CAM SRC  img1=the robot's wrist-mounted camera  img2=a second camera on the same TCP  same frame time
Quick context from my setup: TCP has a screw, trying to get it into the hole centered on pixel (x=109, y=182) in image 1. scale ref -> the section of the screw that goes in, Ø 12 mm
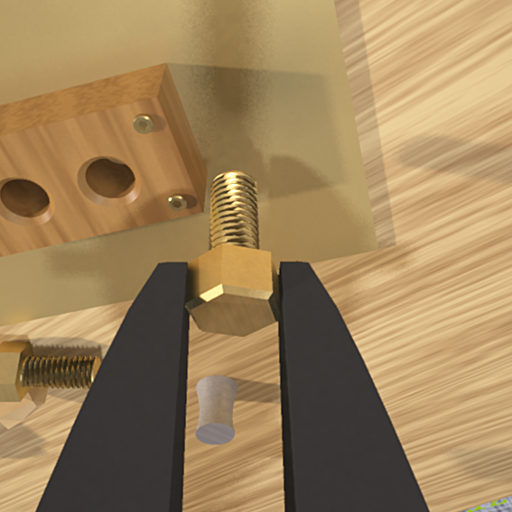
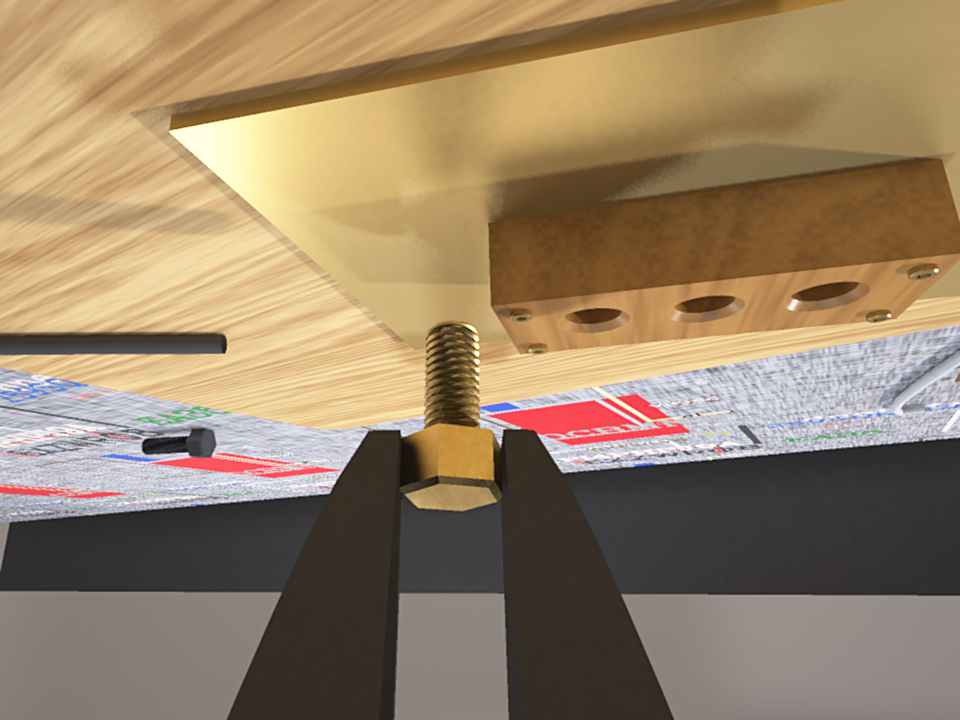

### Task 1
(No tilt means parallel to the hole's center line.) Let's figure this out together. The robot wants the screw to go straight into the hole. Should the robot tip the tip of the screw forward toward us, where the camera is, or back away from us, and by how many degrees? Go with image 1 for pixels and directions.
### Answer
Back away from us, 11 degrees.
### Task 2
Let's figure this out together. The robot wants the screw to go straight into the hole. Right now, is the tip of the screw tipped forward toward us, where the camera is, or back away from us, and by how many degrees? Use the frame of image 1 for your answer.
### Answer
Forward toward us, 11 degrees.
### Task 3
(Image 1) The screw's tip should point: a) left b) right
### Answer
b
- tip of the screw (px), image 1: [234, 185]
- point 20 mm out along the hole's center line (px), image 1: [92, 232]
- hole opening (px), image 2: [593, 321]
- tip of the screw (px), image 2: [452, 333]
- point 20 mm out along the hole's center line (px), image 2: [600, 407]
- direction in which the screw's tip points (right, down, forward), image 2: [-0.02, -0.87, 0.49]
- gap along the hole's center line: 2.2 mm
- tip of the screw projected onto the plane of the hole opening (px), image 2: [452, 323]
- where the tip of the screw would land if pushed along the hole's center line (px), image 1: [234, 180]
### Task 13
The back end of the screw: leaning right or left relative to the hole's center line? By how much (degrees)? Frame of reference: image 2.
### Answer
right, 1°
